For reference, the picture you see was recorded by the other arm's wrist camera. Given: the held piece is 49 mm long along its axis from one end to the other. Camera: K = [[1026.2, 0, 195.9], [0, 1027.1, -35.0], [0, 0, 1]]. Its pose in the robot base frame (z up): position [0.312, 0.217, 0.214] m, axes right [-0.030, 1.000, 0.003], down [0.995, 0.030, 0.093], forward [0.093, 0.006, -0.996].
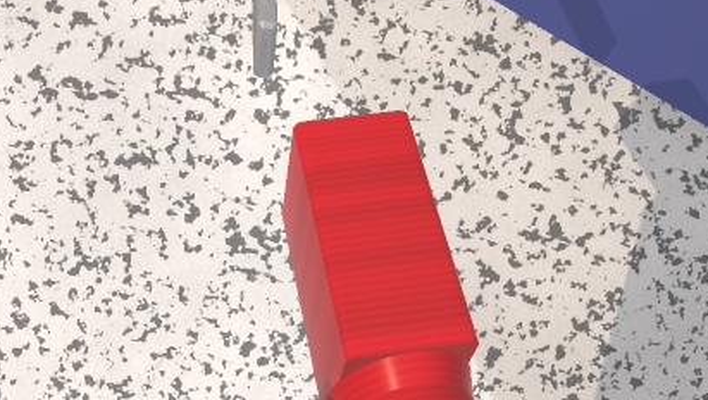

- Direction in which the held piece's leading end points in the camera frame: [-0.13, -0.75, 0.65]
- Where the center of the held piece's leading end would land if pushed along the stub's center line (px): x=332, y=71
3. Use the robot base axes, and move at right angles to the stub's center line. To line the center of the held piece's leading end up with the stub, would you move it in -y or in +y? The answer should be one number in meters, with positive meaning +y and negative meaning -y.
-0.006
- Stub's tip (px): x=265, y=54
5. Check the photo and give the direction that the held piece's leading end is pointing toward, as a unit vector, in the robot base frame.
[-0.69, -0.15, -0.71]
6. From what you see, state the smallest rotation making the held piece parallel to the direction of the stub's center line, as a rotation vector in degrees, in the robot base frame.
[6, 1, -6]
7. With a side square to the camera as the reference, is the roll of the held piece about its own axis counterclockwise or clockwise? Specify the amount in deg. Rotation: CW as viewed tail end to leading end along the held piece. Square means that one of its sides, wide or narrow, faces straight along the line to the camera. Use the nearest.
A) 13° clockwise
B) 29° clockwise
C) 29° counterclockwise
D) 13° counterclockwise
A
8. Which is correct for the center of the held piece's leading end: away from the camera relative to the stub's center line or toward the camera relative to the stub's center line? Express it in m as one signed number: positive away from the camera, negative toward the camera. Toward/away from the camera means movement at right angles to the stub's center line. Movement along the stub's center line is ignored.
0.003
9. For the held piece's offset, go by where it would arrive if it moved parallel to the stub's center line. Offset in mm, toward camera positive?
-3 mm
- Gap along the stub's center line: 0.009 m
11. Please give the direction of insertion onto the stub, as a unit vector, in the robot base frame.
[-0.70, 0.00, -0.71]
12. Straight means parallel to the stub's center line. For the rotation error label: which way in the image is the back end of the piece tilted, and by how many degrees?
Right, 9°
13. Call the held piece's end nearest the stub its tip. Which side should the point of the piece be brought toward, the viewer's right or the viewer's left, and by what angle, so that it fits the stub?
The viewer's right, 9°
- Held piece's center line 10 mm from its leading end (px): x=368, y=276
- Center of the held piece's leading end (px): x=340, y=164
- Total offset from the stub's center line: 0.007 m
